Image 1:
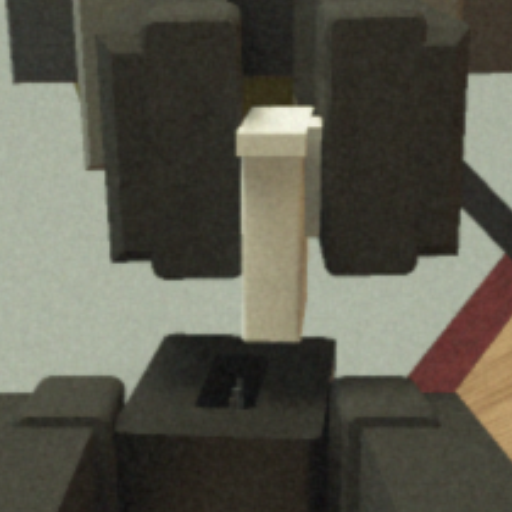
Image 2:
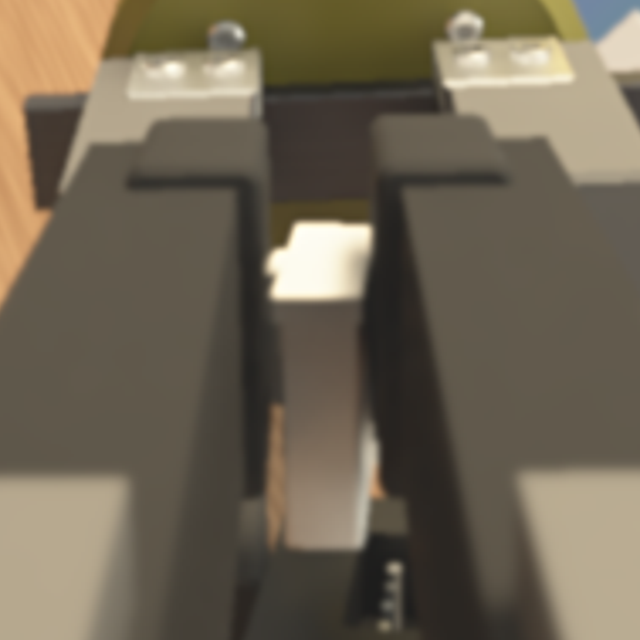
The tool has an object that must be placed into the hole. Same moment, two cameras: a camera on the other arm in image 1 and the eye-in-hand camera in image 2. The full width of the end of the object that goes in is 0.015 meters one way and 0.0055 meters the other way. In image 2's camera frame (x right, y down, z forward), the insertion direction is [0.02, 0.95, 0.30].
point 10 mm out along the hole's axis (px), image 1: (232, 285)
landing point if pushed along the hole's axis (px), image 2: (333, 579)
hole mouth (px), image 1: (234, 380)
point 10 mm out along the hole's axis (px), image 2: (389, 459)
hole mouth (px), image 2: (389, 578)
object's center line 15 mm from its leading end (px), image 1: (277, 168)
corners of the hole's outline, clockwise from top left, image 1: (216, 354), (270, 355), (254, 409), (193, 407)
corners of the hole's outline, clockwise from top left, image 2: (361, 531), (433, 534), (422, 631), (341, 627)
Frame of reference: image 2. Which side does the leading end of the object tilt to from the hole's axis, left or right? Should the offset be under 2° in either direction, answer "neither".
neither
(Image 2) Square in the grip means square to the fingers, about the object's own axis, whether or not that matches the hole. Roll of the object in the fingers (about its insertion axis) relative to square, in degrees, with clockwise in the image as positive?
5°
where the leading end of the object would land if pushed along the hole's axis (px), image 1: (276, 379)
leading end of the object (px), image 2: (332, 503)
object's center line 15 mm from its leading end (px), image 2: (327, 318)
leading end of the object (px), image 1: (276, 319)
